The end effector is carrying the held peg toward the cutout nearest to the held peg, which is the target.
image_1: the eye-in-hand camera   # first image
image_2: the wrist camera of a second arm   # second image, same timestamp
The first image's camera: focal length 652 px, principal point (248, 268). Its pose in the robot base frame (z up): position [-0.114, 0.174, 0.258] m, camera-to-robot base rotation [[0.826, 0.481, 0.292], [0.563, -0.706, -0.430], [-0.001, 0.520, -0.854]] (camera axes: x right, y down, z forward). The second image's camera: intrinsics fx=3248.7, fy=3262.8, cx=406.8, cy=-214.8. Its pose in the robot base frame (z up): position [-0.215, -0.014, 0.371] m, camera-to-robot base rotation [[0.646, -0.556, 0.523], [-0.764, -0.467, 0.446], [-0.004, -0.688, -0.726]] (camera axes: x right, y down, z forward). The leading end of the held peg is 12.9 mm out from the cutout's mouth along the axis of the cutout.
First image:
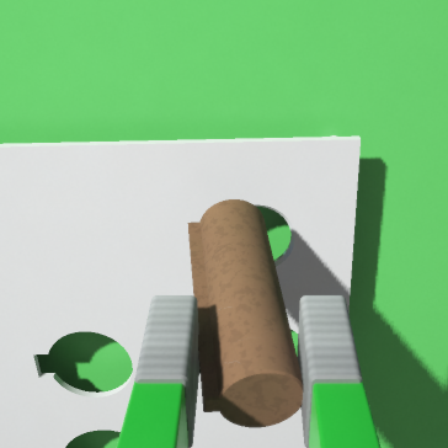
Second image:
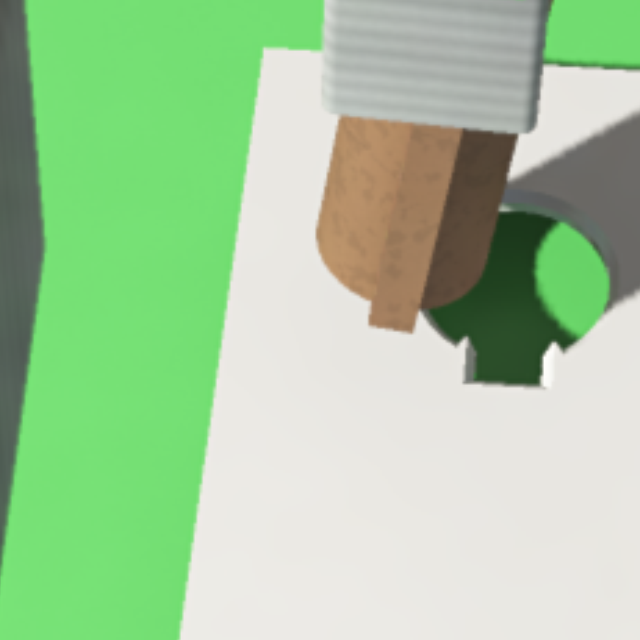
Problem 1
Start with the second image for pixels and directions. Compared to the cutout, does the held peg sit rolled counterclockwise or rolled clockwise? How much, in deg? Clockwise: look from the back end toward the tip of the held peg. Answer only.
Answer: clockwise, 1°
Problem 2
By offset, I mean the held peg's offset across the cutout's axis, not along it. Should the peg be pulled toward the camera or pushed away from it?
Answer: pushed
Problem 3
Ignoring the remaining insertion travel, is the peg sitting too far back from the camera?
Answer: No.
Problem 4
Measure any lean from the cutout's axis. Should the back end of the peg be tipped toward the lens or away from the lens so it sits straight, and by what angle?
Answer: Toward the lens, 6°
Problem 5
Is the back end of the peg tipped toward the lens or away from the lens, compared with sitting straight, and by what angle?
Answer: Away from the lens, 6°
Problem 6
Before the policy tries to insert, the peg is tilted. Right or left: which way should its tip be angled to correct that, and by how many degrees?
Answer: Right, 9 degrees
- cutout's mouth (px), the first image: (257, 239)
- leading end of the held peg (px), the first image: (231, 225)
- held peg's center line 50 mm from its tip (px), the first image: (257, 373)
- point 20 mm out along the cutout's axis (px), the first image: (258, 276)
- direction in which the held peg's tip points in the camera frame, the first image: [-0.12, -0.64, 0.76]
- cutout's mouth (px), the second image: (515, 274)
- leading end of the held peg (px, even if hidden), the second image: (401, 245)
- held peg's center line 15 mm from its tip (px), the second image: (425, 140)
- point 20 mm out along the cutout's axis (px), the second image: (519, 155)
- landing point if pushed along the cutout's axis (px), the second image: (401, 320)
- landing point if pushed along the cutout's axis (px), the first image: (232, 204)
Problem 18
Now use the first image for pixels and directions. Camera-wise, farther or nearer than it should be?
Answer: Nearer
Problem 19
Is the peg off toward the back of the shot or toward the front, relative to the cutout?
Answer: Toward the front
